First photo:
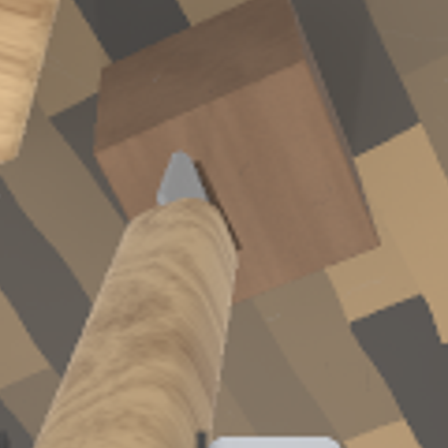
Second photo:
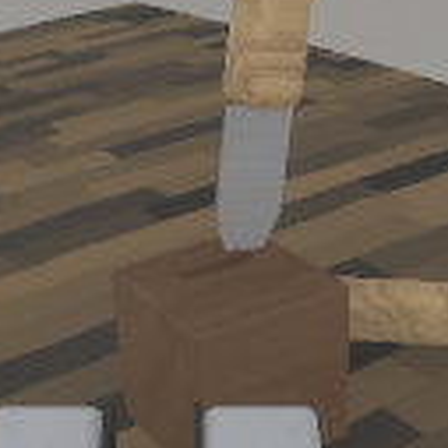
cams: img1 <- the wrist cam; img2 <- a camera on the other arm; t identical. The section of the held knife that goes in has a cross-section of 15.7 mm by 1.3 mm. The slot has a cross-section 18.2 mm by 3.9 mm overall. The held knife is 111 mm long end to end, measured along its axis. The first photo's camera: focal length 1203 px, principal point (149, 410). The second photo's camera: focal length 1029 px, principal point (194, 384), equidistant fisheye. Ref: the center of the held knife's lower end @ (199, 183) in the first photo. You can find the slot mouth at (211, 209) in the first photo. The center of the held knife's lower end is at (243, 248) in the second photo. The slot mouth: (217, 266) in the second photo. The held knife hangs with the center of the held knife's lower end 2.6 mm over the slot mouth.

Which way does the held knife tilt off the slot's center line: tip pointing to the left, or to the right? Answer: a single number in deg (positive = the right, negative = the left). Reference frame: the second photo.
-9
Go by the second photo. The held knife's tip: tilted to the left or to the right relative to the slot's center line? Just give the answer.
left
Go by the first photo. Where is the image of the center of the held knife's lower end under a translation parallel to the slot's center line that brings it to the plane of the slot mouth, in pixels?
(198, 176)
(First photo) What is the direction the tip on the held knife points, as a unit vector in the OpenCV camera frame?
[0.12, -0.45, 0.89]
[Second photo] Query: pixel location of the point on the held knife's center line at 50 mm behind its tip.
(270, 17)
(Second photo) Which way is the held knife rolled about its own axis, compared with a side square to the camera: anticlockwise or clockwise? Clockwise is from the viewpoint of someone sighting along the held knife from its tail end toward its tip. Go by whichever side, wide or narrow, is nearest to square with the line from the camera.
anticlockwise
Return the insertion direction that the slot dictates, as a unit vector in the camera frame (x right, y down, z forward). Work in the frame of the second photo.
[0.06, 0.84, 0.54]
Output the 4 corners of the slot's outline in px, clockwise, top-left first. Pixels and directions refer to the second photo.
(176, 274), (247, 251), (257, 258), (185, 281)
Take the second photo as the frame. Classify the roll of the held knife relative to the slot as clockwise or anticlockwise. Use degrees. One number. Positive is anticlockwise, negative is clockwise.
-2
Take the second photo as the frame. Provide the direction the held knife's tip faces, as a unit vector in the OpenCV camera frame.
[-0.10, 0.90, 0.42]
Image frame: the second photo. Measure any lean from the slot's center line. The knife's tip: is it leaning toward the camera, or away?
toward
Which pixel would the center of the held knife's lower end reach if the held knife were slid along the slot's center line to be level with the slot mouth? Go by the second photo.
(243, 259)
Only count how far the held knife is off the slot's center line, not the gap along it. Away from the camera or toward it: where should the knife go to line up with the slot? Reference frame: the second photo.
Toward it
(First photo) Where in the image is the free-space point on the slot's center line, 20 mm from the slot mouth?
(216, 269)
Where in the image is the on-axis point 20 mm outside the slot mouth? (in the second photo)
(212, 179)
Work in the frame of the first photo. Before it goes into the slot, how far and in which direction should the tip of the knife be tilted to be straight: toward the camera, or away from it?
11° toward the camera
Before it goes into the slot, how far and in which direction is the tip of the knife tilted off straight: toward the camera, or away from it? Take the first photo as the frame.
11° away from the camera
